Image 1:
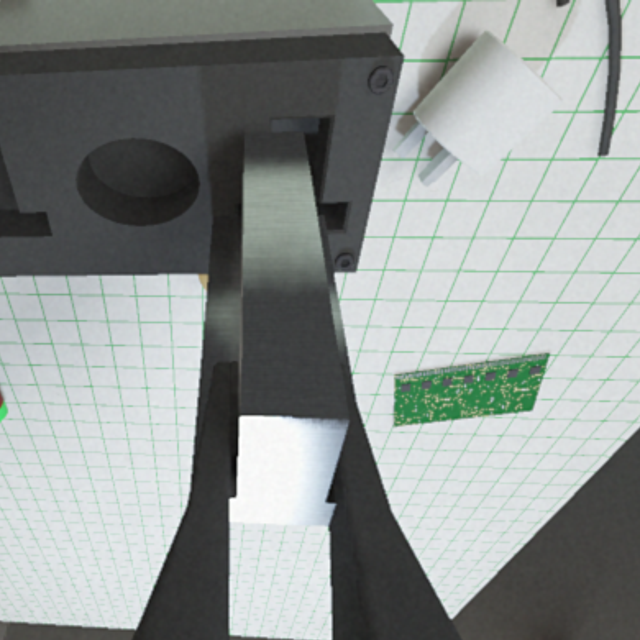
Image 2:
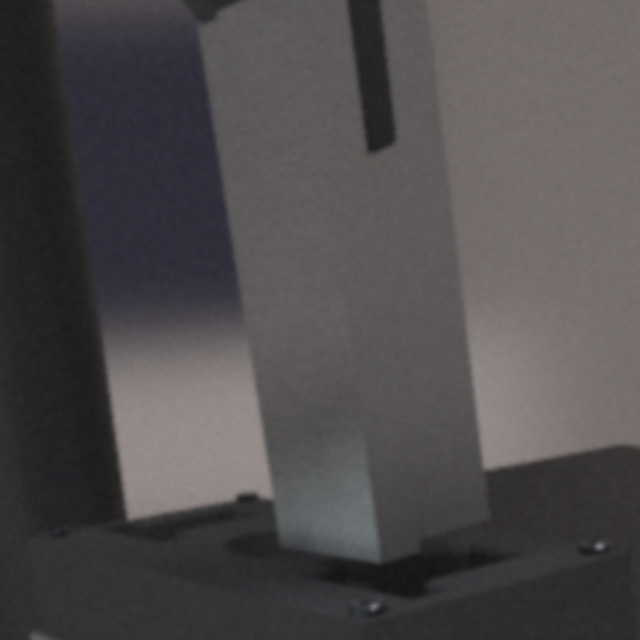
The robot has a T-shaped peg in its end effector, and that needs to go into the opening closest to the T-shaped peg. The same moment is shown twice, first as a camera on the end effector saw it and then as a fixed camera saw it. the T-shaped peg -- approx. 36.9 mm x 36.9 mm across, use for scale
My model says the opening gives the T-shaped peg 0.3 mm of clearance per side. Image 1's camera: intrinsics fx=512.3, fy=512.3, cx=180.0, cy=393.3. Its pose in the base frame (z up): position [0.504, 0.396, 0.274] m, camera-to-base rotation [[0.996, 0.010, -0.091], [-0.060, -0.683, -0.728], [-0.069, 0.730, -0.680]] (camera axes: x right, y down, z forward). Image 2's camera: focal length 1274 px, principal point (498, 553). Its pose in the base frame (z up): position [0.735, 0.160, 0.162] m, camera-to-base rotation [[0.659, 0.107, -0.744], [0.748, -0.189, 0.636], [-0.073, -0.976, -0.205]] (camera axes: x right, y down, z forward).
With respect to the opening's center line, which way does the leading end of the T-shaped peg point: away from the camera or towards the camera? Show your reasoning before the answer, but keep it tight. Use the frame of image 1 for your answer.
If it were straight, the T-shaped peg would be seen about 26° from end-on
It's seen about 28° from end-on
Its tail end leans 28 - 26 = 2° away from the camera, so its leading end points towards the camera
So: towards

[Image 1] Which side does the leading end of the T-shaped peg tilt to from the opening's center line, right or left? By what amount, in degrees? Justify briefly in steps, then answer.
Leading end at (269, 191)
50 mm back along its center line: (274, 287)
If it were straight, that would be at (279, 280)
The difference has a component of 5.7 px left
At about 3.96 px/mm, that's 5.7 / 3.96 = 1.4 mm
Its tail end leans asin(1.4 / 50) = 2° that way, so its leading end points right
So: 2° right
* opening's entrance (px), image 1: (295, 180)
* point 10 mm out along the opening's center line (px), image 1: (297, 194)
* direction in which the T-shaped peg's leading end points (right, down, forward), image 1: [0.09, -0.76, 0.65]
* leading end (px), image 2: (399, 534)
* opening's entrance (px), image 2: (428, 567)
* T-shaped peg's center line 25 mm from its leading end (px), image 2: (383, 419)
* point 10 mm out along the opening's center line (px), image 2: (424, 521)
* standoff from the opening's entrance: 6.3 mm
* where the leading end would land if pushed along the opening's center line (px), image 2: (402, 563)
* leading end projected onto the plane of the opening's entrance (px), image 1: (268, 182)

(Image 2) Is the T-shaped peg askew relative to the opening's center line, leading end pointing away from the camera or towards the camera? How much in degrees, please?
1° away

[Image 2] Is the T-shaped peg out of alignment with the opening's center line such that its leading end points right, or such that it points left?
right

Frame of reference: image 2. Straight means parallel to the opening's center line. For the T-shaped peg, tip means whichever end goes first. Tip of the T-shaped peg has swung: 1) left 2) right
2
